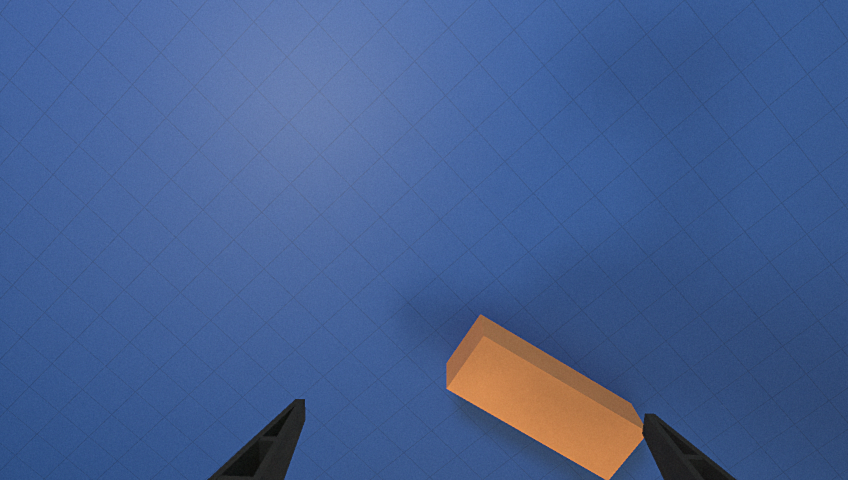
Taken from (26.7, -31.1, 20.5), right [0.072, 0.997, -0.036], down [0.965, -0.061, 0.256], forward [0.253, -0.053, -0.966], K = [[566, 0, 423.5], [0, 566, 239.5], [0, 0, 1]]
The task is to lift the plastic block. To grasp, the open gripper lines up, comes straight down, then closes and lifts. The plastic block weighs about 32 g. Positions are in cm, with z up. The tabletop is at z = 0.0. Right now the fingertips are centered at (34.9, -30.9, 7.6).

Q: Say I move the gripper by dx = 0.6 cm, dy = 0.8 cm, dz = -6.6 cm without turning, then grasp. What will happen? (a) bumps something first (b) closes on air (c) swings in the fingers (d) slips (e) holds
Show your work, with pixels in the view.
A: Open fingertips: (371, 325) and (605, 334)
Their height above the table: 1.0 cm
Way in: clear.
The fingers overlap it by 1.0 cm from their tips.
They meet a corner or a slope.
That's too steep for friction to hold.
Answer: d

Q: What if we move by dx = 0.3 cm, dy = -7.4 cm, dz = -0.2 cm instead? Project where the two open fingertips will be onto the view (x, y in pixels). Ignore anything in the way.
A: (42, 428) and (360, 442)
